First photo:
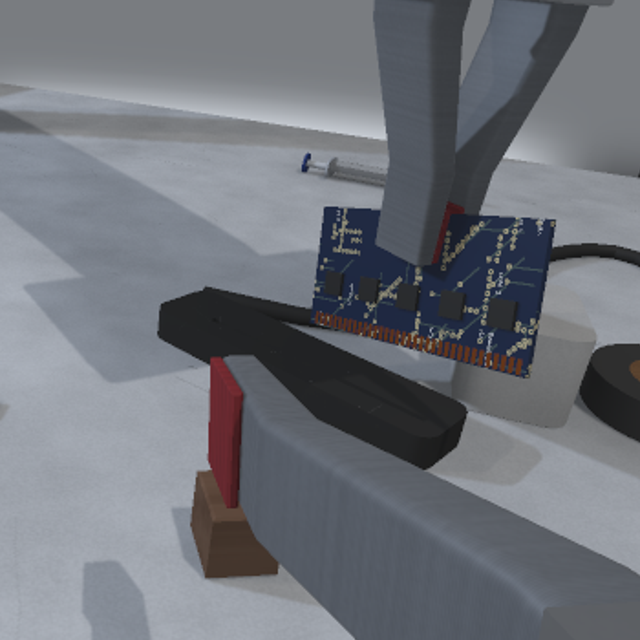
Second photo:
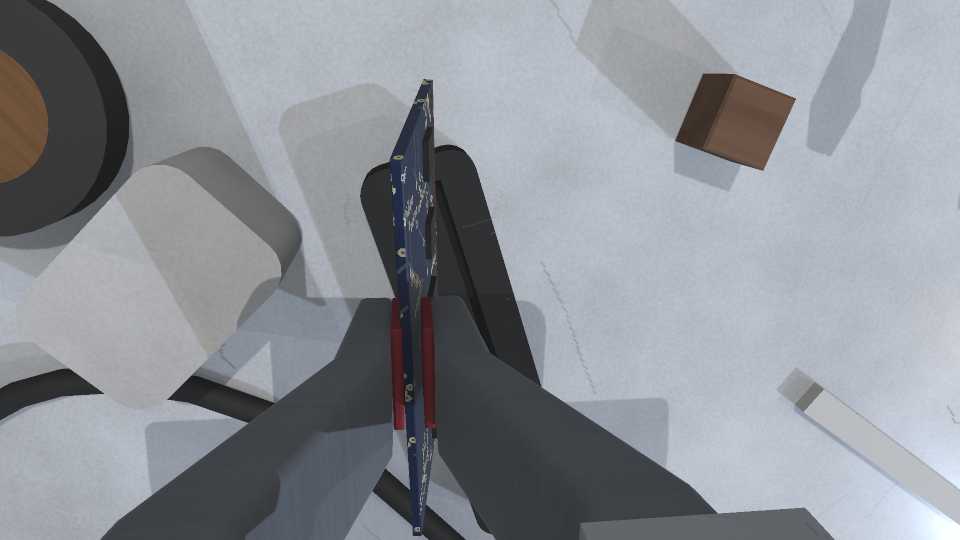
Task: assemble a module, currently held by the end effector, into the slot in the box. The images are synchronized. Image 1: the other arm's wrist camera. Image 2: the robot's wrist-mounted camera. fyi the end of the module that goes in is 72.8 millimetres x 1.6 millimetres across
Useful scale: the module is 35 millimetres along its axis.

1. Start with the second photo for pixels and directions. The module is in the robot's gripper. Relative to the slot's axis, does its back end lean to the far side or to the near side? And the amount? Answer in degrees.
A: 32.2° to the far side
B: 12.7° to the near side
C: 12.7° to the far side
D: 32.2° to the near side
C
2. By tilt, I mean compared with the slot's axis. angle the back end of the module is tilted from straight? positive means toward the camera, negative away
-12.7°
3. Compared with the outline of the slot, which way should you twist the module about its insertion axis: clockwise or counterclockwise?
Twist it counterclockwise.
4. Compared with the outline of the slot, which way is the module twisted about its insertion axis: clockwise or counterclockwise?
It's twisted clockwise.
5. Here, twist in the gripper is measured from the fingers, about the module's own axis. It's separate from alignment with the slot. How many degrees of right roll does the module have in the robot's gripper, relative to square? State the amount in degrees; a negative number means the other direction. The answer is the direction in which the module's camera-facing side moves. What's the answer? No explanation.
-1.1
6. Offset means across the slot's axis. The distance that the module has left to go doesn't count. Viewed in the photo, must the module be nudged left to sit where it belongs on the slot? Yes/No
No
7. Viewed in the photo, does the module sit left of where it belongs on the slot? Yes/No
Yes
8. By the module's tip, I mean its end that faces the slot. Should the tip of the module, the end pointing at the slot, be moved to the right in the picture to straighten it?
No
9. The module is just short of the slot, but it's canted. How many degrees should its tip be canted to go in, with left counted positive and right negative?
+11.9°
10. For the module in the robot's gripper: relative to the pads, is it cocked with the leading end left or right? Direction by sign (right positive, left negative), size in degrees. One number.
8.5
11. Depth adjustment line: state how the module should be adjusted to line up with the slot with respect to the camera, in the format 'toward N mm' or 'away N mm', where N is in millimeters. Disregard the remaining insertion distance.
away 23.2 mm
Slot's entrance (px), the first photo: (308, 364)
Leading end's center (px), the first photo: (403, 346)
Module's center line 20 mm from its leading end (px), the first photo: (413, 270)
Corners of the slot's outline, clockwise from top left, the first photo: (213, 321), (217, 319), (424, 417), (420, 420)
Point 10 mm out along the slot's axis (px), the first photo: (314, 333)
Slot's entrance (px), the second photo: (484, 332)
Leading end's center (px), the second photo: (433, 264)
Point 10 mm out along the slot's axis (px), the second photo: (490, 350)
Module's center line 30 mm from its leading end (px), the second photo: (413, 363)
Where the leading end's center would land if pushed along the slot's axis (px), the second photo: (430, 245)
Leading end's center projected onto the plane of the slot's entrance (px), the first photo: (391, 392)
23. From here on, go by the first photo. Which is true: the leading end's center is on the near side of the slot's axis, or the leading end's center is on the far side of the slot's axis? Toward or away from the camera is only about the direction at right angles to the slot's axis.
Near side
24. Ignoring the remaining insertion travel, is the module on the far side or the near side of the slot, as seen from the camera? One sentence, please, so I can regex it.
It is on the near side.
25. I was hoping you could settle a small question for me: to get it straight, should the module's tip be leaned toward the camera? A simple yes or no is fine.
No
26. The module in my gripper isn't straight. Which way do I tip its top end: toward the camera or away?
Toward the camera.
